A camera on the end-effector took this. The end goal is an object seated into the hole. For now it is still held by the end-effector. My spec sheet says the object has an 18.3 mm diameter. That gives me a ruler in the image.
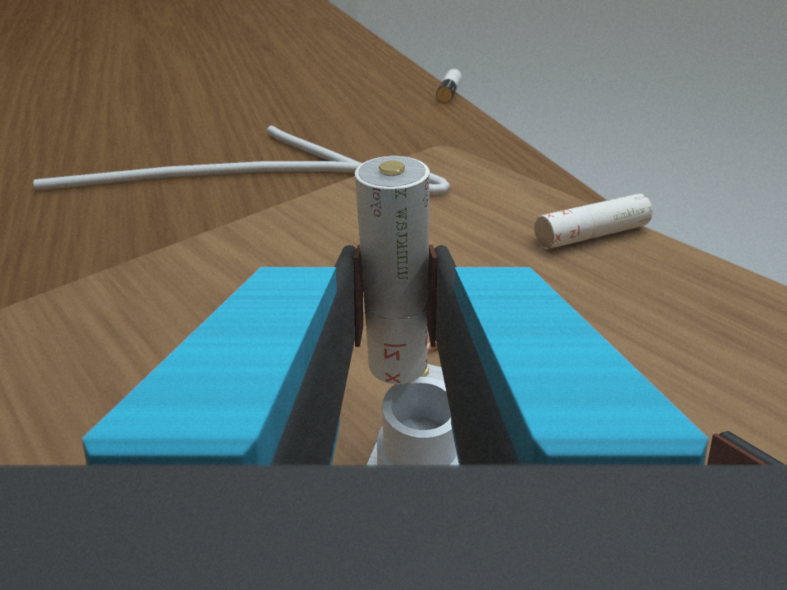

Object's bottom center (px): (398, 363)
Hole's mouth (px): (422, 405)
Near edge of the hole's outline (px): (422, 430)
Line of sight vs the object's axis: 46°
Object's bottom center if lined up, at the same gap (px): (423, 387)
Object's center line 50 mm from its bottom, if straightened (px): (398, 224)
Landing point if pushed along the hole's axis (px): (398, 381)
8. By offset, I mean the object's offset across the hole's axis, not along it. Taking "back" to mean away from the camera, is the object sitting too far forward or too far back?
too far back
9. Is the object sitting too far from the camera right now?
Yes
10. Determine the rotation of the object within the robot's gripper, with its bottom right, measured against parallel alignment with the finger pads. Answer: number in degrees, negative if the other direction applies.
+1
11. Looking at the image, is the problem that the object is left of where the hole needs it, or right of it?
It's left of it.
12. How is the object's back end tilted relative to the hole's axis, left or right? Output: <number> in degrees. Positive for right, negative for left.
-1
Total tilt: 1°
